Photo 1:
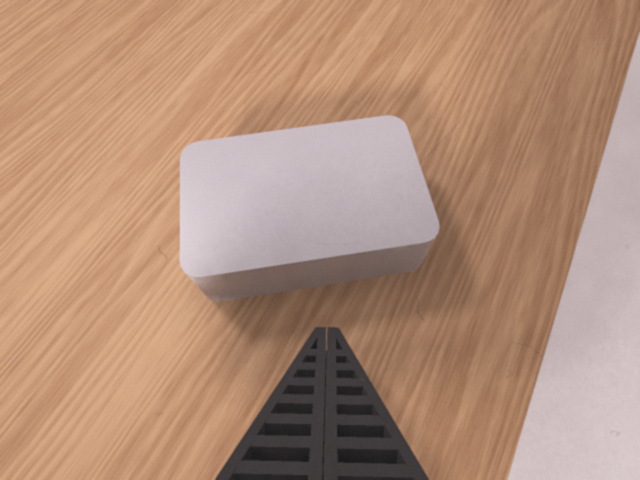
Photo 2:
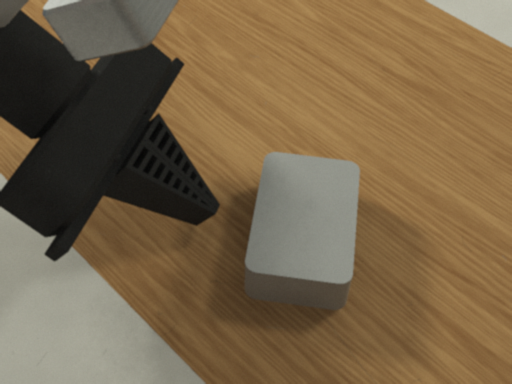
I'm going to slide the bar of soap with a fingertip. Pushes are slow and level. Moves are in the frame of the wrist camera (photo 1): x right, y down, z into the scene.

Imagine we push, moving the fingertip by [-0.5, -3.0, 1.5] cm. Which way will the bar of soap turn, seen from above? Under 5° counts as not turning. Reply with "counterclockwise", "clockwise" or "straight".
straight
